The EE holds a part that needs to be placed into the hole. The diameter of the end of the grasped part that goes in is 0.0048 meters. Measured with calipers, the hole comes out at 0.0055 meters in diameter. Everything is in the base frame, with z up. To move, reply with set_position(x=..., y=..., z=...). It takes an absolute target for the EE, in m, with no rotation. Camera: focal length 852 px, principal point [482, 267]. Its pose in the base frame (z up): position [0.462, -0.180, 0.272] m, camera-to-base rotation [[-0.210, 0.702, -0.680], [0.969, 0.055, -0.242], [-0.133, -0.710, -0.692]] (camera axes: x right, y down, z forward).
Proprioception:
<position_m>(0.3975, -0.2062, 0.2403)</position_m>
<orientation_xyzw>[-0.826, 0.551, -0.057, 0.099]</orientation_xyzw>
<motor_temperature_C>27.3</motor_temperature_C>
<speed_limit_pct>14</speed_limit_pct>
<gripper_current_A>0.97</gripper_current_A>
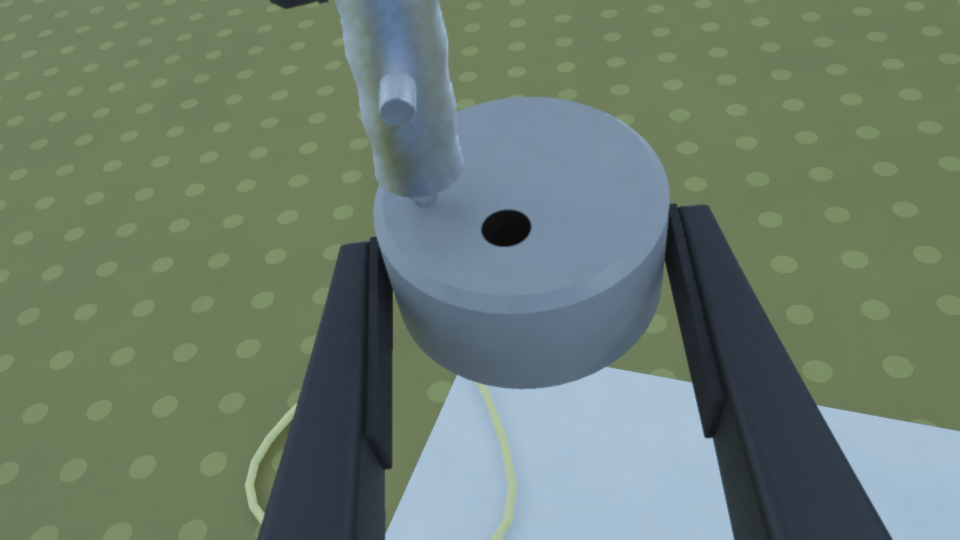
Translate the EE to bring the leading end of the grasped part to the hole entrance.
set_position(x=0.4004, y=-0.1965, z=0.2394)

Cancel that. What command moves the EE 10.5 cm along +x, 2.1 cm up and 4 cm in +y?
set_position(x=0.5025, y=-0.1662, z=0.2613)

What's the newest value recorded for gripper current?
0.97 A
